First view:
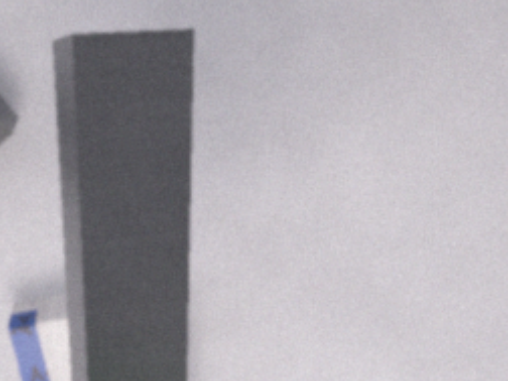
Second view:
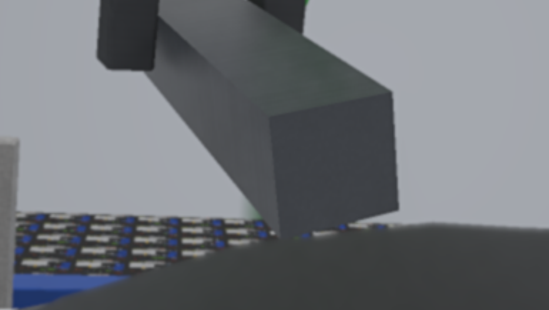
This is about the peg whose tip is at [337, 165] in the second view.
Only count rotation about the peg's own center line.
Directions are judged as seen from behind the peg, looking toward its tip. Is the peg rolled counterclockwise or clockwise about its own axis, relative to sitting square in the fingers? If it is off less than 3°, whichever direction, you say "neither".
clockwise
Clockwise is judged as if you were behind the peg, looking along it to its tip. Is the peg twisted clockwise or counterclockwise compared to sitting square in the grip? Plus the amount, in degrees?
clockwise, 12°
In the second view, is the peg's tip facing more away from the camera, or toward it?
toward
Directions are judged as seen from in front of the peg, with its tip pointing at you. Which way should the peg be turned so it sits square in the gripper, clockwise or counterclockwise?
clockwise
